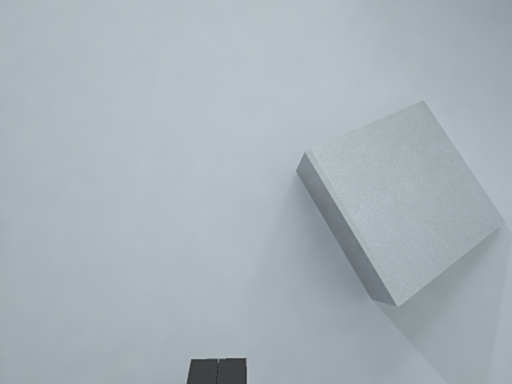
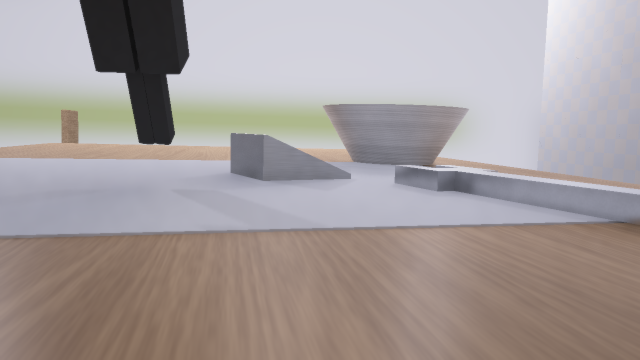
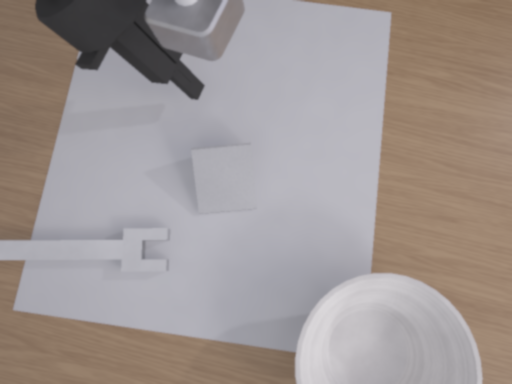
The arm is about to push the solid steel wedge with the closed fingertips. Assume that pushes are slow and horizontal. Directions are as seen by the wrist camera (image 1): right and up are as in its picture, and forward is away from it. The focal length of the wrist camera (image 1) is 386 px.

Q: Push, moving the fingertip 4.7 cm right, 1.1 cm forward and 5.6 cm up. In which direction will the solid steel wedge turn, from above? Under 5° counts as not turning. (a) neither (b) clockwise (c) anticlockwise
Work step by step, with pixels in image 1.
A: The push goes from [219, 366] to [365, 181].
In image 1, it goes mostly up.
The center of mass is at [388, 202]. Projected to the push's height, it's at [401, 196].
The push's line passes left of the center of mass.
Pushing up, left of the center of mass, turns it clockwise.
Answer: b

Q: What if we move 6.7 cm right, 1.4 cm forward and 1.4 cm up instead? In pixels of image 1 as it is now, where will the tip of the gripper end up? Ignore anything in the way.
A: [425, 305]

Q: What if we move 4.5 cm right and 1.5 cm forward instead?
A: [356, 346]

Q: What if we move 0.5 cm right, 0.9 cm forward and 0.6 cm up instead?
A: [237, 335]
